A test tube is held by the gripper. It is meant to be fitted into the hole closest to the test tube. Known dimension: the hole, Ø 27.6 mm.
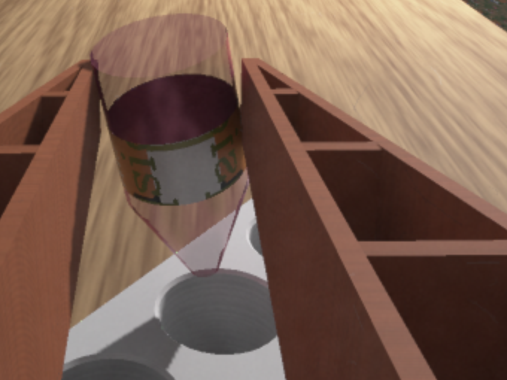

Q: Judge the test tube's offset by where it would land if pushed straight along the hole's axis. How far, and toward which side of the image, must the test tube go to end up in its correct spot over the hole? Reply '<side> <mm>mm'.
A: right 3.7mm
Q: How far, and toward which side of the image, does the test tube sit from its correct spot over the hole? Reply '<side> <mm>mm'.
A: left 3.7mm
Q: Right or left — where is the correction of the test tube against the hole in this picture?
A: Right
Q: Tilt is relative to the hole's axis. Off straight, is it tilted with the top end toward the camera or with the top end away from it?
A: Top toward
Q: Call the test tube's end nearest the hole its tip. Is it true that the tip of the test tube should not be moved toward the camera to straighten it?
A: No
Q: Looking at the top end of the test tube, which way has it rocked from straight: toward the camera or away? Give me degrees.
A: Toward the camera, 9°
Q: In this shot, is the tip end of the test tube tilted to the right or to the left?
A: It's tilted to the right.
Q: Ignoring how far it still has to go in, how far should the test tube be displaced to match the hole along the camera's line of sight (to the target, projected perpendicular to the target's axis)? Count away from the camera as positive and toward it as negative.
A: -6.8 mm
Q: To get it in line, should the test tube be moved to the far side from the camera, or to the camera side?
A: To the camera side, 6.8 mm.
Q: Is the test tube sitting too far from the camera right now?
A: Yes
